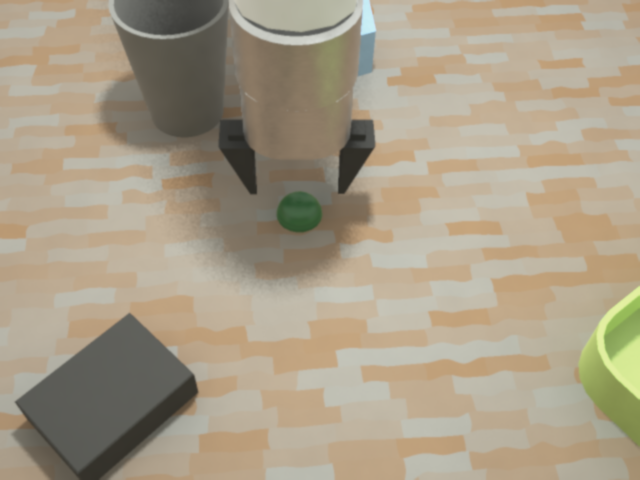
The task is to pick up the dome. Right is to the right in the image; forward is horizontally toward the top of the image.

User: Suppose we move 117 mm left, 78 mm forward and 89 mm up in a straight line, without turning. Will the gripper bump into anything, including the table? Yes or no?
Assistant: Yes
